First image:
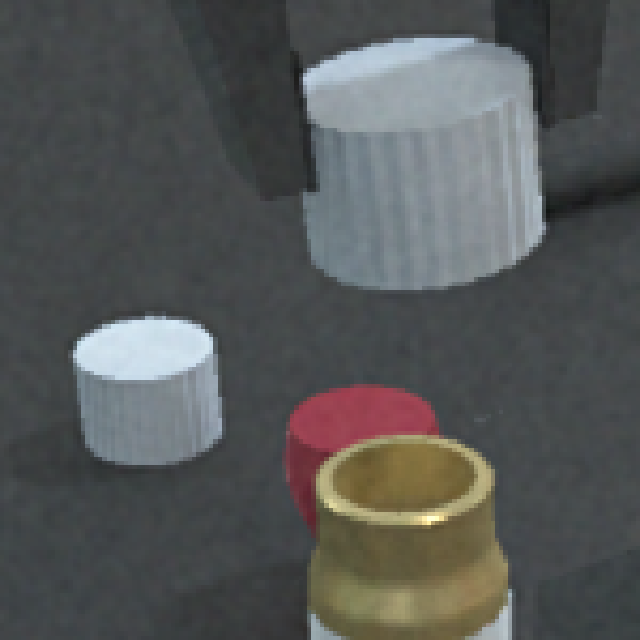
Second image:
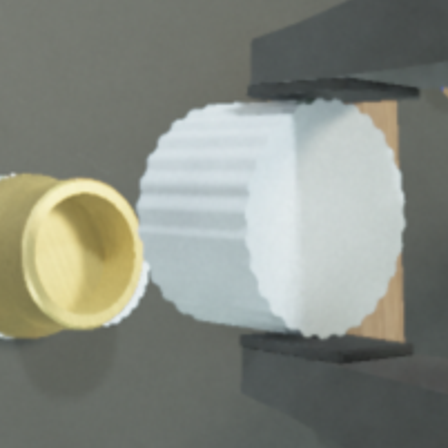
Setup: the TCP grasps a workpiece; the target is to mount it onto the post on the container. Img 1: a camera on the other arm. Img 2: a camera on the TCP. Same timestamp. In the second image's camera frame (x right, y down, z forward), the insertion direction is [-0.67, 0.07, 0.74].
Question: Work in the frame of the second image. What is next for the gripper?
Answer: Tilt the workpiece's tail end 4.7 deg toward the top of the picture, pivoting on its leading end. Shift the workpiece 5 mm toward the bottom of the picture and 1 mm further from the camera. Then guide it straight on.
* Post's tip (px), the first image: (403, 476)
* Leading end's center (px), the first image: (426, 237)
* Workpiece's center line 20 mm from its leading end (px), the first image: (410, 97)
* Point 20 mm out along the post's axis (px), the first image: (398, 352)
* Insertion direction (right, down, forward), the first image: [0.03, 0.78, 0.62]
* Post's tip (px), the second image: (87, 253)
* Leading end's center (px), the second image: (221, 213)
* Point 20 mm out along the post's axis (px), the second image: (160, 250)
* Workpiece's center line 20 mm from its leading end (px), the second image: (320, 217)
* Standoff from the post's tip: 36 mm
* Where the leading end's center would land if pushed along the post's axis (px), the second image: (82, 223)
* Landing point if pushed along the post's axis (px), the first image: (433, 465)

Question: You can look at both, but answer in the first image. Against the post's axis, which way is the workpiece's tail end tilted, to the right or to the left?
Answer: Left

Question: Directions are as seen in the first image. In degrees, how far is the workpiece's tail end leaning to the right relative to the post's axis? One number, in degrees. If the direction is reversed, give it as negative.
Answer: -4.4
